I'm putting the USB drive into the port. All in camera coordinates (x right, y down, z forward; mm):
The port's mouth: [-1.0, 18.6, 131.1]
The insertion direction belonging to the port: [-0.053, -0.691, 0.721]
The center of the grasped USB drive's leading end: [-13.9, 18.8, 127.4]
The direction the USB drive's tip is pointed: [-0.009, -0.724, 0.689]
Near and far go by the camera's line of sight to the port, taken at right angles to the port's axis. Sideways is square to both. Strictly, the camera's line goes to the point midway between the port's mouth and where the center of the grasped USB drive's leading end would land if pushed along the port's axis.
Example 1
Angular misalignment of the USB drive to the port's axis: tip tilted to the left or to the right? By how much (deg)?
Right, 2 degrees
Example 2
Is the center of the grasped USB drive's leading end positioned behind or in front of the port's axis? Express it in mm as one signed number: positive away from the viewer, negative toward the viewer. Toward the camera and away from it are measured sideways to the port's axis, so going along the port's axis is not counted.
-2.0
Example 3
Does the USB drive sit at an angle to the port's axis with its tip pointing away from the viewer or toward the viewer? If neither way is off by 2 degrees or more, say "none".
Toward
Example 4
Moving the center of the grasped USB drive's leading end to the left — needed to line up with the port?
No
